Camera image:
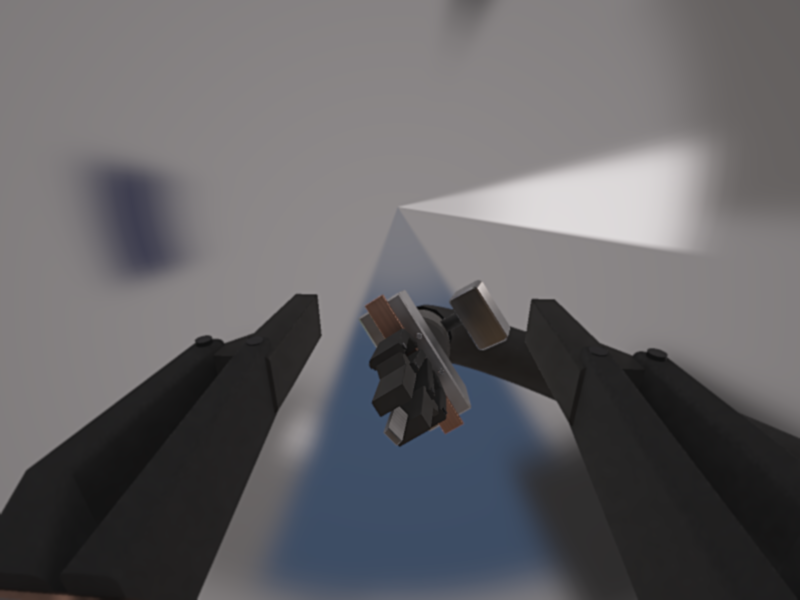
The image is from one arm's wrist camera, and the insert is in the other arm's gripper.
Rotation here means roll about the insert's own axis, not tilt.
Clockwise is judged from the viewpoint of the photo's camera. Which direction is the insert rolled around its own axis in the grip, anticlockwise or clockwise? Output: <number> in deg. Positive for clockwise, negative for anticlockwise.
-14

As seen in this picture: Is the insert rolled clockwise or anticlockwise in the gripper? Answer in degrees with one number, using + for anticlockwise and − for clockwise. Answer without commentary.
+14

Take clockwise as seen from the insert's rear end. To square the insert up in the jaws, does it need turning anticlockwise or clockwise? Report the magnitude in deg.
14 degrees anticlockwise

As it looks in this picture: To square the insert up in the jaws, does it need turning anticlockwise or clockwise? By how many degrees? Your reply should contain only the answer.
14 degrees clockwise
